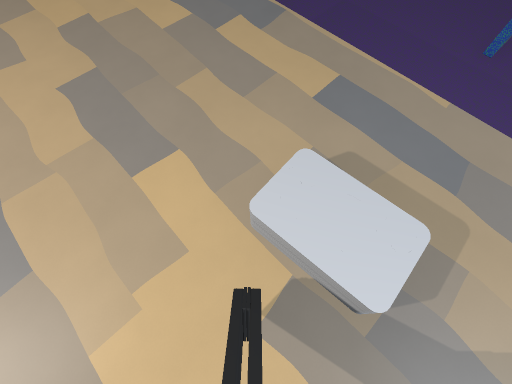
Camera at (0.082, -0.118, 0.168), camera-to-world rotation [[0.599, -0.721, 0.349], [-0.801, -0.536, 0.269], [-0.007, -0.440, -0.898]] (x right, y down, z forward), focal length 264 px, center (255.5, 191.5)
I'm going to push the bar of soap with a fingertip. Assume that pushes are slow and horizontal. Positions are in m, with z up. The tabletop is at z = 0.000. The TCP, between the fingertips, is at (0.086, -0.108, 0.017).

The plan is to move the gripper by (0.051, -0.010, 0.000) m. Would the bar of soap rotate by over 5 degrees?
No.
